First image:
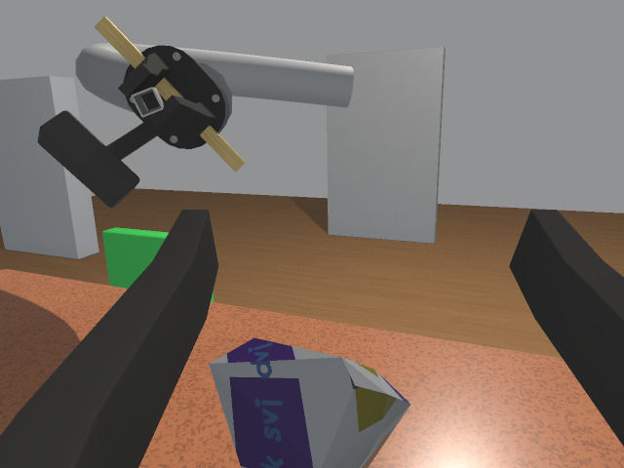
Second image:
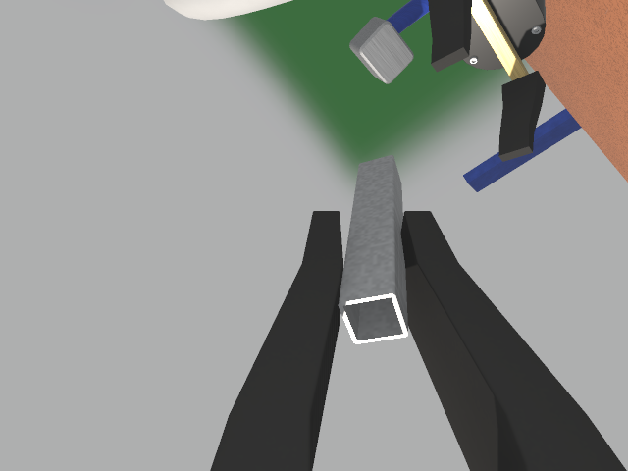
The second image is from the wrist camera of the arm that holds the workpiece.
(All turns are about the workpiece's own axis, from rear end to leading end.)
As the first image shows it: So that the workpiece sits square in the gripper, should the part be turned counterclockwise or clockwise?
counterclockwise
